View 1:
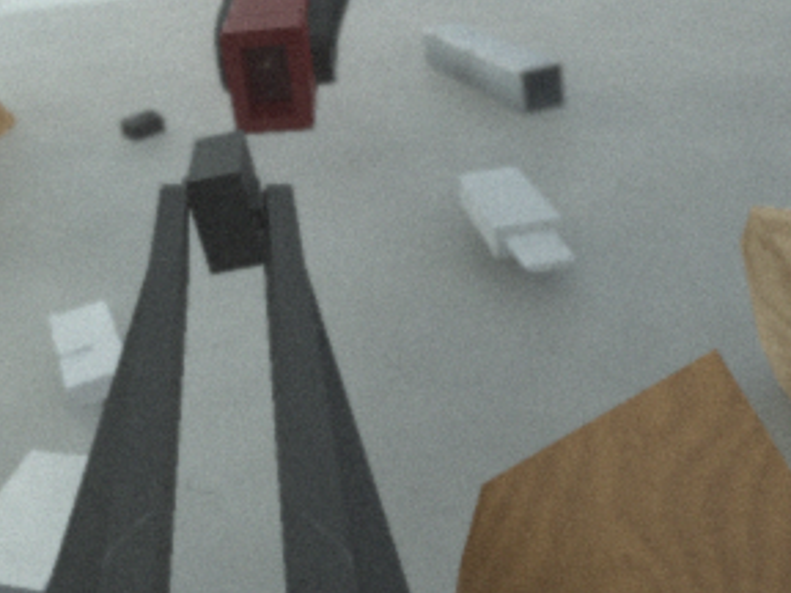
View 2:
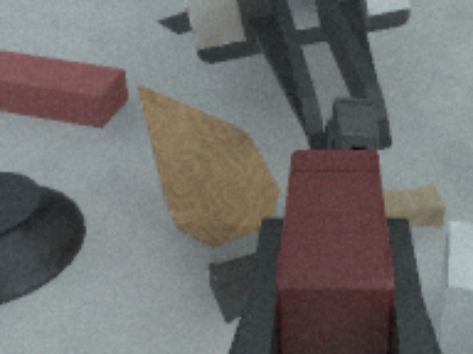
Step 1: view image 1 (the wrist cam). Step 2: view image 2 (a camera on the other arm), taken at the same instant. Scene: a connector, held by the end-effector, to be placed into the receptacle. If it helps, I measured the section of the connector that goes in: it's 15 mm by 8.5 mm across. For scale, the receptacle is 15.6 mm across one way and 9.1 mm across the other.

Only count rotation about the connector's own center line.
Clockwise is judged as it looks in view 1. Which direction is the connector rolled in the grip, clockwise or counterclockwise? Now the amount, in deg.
15° counterclockwise

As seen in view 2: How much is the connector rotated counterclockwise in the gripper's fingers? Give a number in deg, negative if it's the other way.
-15

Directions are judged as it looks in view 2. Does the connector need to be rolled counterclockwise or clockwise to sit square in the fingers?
Counterclockwise

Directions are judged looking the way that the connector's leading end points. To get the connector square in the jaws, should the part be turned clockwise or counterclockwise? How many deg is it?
15° clockwise
